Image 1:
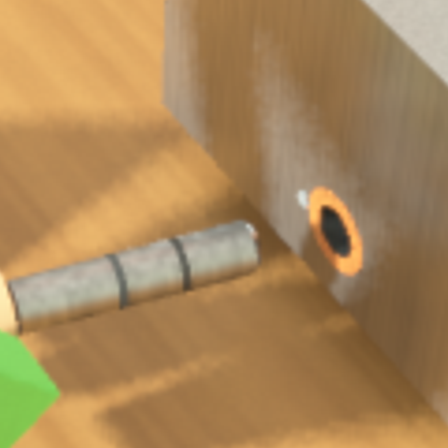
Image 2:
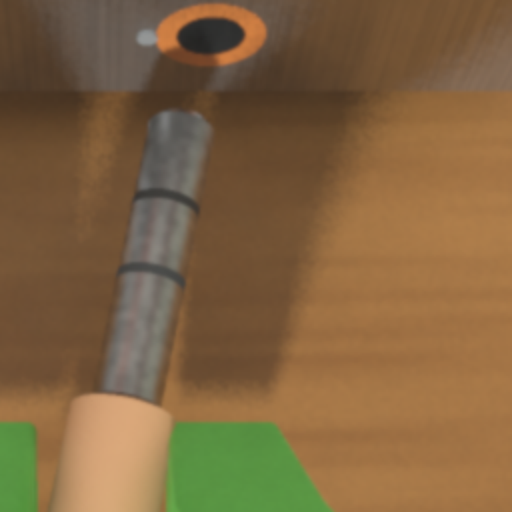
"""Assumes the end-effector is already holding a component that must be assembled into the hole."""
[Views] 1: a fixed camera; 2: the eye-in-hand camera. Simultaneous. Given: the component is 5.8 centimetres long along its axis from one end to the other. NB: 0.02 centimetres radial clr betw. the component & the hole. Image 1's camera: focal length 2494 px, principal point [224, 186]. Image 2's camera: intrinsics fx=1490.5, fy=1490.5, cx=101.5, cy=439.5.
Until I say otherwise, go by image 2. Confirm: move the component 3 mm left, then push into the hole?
No. That move goes the wrong way. Swing the component's rear end 11 degrees right, pivoting on its tip. Shift the component 3 mm right. Then slide it straight in.
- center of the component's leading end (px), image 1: [254, 245]
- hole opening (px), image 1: [335, 231]
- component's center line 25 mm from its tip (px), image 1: [47, 299]
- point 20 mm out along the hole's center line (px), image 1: [189, 297]
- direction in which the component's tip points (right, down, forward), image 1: [0.93, -0.23, 0.30]
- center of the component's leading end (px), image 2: [183, 121]
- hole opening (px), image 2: [210, 35]
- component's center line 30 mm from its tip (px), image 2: [123, 414]
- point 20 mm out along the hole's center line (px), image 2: [215, 224]
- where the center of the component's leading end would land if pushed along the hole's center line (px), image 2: [181, 35]
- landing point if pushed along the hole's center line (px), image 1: [321, 215]
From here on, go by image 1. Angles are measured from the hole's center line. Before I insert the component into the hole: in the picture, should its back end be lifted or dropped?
Dropped
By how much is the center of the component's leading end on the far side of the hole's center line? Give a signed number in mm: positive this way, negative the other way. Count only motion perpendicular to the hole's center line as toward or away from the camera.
2
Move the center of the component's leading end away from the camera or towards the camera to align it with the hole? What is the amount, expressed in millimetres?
towards, 2 mm
